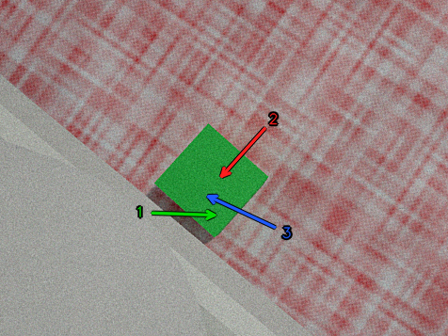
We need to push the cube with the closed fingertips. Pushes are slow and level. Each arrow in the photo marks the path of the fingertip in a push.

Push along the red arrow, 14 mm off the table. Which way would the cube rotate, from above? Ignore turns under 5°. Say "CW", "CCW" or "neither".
neither
